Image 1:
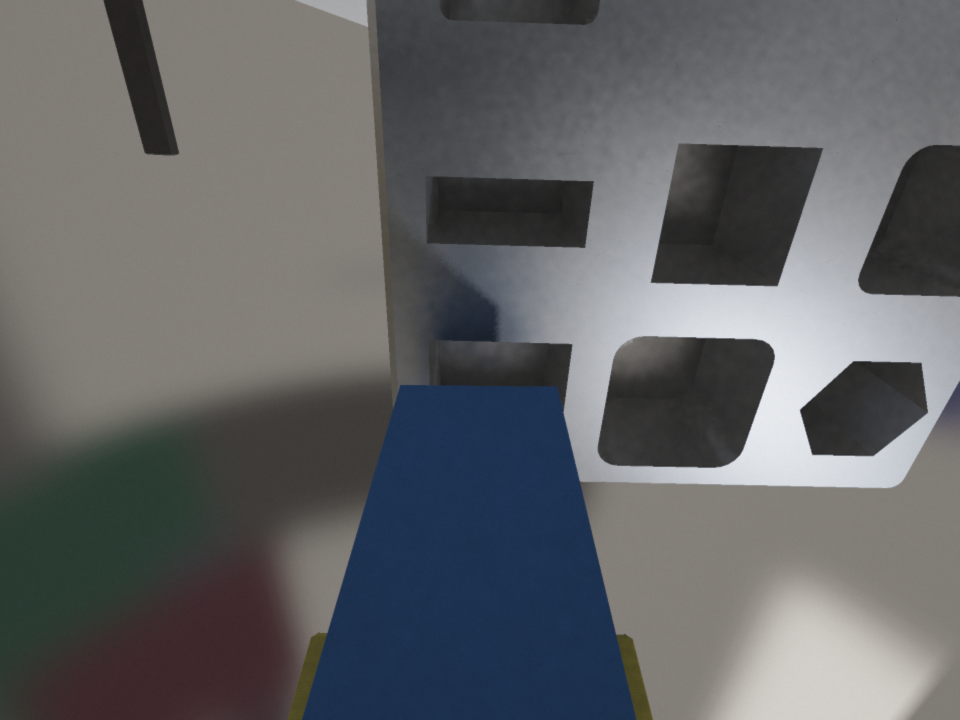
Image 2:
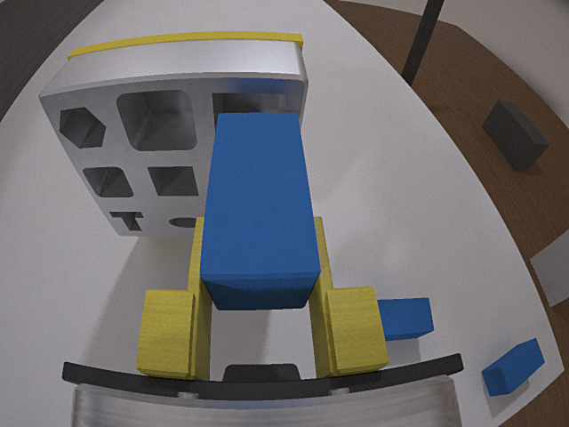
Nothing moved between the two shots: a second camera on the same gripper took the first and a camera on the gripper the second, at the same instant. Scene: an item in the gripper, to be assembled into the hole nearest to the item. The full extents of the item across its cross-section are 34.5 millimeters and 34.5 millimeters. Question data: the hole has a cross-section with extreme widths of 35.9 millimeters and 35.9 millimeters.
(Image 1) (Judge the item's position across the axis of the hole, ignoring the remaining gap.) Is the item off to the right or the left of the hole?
It's off to the left.
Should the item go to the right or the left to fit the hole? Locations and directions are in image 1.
It should go to the right.
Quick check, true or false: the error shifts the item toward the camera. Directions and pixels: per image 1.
False
